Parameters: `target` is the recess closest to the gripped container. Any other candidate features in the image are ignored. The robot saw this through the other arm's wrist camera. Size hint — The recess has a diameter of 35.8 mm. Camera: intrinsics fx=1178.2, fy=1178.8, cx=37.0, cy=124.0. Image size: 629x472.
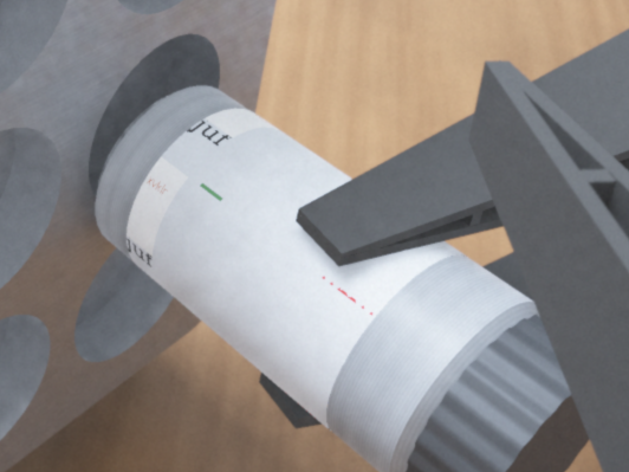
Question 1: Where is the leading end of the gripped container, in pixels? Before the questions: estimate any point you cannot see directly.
[159, 162]

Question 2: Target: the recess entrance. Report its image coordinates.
[156, 122]

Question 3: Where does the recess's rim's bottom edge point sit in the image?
[105, 205]

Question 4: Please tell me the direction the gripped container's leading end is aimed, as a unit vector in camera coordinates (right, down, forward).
[-0.61, -0.49, 0.62]

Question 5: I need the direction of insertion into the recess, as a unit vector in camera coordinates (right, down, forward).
[-0.69, -0.46, 0.56]

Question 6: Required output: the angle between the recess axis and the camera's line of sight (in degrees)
61 degrees

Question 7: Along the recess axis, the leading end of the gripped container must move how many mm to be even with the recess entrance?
2 mm

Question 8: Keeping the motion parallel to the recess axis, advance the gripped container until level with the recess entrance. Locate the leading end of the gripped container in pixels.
[152, 157]

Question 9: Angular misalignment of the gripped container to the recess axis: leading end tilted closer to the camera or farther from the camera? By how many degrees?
Farther, 4 degrees

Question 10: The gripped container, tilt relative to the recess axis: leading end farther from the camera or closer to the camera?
Farther

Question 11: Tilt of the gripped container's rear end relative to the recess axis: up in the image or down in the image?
Down

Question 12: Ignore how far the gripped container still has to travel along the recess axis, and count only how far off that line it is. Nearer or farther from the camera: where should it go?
nearer

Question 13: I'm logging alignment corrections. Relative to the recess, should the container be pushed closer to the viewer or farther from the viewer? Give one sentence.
It should be pushed closer to the viewer.

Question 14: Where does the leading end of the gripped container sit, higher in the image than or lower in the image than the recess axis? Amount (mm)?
Lower, 6 mm

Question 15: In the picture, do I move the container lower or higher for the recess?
Move it higher in the picture.

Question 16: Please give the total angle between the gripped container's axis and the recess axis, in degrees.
6 degrees
